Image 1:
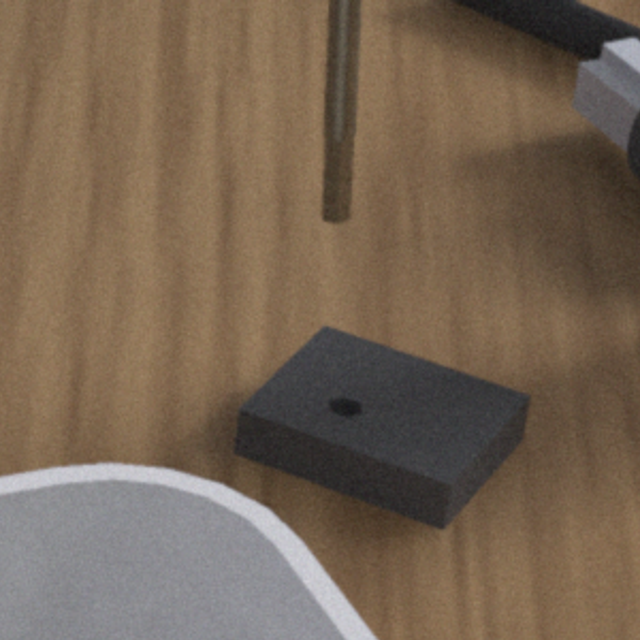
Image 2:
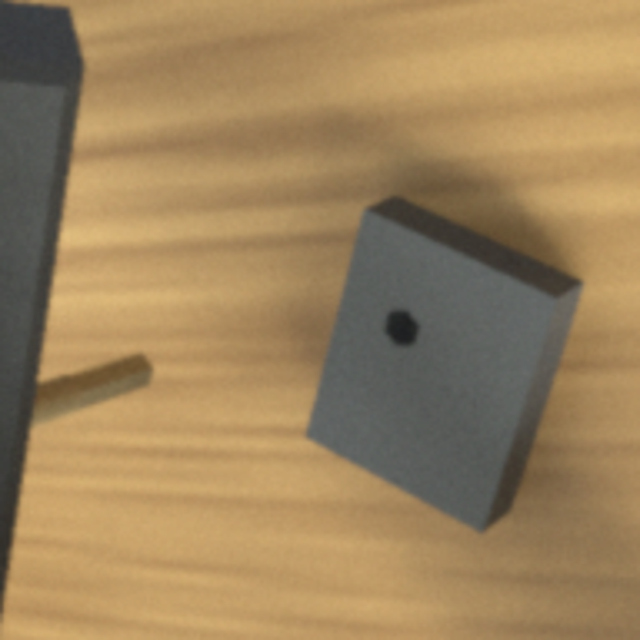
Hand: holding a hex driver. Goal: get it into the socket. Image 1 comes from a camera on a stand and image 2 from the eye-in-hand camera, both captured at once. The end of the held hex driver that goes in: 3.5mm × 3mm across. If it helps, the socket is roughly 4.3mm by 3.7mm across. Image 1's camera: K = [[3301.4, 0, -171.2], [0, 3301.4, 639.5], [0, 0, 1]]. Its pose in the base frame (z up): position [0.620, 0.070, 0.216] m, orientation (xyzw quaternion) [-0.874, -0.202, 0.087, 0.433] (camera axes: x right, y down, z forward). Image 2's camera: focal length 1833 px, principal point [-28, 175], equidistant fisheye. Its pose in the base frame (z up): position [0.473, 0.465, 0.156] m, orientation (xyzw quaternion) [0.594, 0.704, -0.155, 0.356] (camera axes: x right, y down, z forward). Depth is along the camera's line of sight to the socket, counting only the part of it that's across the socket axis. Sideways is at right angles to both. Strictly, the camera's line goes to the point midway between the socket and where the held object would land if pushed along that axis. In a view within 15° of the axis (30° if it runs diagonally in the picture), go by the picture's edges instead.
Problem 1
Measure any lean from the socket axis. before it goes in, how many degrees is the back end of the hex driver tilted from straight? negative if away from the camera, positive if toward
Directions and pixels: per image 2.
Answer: +3°

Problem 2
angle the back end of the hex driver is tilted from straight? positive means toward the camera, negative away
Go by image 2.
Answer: +3°

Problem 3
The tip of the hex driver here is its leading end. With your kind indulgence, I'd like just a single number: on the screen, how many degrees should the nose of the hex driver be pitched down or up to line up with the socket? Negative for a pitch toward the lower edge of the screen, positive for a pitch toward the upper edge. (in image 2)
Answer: +3°

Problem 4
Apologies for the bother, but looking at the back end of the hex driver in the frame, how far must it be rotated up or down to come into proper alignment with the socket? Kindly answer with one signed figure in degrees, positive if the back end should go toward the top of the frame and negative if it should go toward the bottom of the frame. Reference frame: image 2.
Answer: -3°

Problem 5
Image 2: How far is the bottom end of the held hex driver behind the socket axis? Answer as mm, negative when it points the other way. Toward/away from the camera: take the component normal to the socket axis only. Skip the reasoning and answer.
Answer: 6.5

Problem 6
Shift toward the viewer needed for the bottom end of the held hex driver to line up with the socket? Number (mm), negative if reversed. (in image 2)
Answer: 6.5

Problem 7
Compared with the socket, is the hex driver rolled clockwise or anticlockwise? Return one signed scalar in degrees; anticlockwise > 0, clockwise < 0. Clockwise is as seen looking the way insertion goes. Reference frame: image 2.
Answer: 2

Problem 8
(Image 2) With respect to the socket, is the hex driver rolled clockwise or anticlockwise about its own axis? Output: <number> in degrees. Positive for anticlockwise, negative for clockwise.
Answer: 2

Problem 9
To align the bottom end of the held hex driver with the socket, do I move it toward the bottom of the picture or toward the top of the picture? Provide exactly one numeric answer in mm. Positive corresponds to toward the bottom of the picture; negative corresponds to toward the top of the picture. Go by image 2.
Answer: 7.4

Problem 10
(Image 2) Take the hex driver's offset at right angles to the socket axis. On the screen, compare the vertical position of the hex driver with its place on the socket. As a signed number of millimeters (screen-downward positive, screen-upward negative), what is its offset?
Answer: -7.4 mm
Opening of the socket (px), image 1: [345, 407]
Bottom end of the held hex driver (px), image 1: [335, 217]
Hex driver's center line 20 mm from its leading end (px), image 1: [343, 47]
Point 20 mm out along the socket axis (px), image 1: [366, 257]
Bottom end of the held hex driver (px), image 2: [140, 369]
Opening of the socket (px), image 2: [401, 328]
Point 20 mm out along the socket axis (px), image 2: [289, 387]
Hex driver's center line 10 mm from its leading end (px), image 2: [68, 393]
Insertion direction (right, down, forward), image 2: [0.69, -0.21, 0.70]
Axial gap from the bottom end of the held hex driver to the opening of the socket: 29.7 mm
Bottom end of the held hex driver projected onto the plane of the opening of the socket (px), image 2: [321, 286]
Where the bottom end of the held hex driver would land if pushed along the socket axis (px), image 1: [305, 446]

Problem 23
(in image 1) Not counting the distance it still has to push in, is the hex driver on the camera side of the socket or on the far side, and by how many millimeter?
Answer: On the camera side, 9.0 mm.

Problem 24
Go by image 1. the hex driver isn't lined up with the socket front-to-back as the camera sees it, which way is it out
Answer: forward, toward the camera
